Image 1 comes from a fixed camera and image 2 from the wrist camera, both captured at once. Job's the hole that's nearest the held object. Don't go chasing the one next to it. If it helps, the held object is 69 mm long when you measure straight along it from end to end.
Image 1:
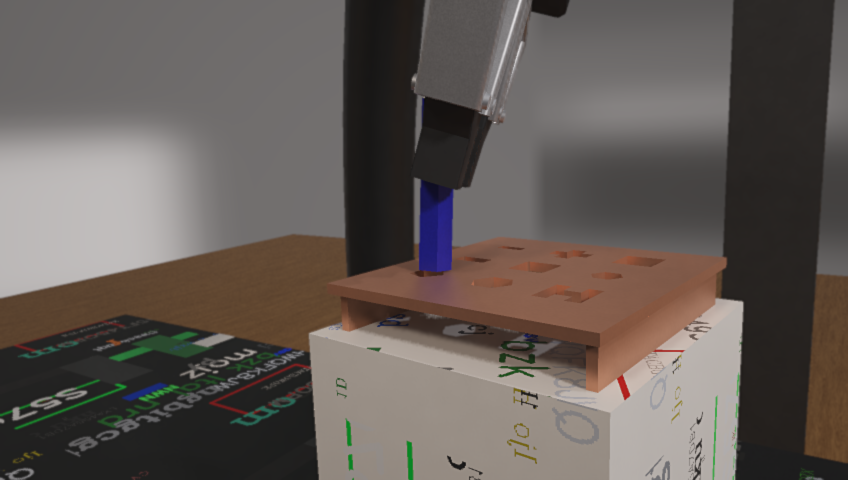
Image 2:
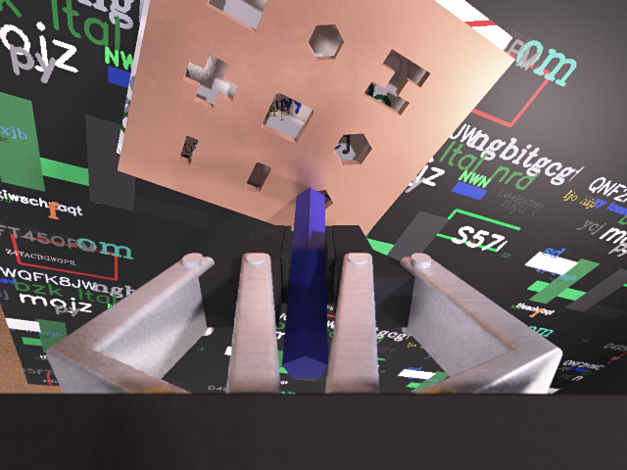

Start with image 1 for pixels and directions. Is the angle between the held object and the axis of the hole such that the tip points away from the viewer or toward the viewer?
Toward

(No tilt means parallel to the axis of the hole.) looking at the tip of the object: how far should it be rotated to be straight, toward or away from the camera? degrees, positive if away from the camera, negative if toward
+4°

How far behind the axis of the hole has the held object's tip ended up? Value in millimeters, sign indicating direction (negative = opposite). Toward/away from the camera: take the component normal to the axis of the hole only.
2

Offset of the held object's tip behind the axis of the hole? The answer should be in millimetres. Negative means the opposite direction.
2

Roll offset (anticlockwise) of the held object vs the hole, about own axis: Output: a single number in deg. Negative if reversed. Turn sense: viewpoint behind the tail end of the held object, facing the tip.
29

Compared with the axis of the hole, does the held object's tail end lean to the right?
Yes

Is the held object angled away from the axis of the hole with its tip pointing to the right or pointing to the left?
Left

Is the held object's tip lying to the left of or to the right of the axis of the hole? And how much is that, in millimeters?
2 mm right

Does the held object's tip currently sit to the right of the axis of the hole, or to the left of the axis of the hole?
Right
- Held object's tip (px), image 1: (434, 269)
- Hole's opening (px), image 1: (428, 272)
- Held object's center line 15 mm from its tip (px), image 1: (435, 223)
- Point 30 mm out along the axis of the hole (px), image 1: (424, 180)
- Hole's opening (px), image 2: (317, 201)
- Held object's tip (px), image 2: (310, 199)
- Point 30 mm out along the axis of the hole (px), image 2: (324, 258)
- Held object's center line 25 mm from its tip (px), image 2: (309, 243)
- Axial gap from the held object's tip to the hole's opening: 1 mm
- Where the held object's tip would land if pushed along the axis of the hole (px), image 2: (310, 198)
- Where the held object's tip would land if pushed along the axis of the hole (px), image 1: (434, 271)
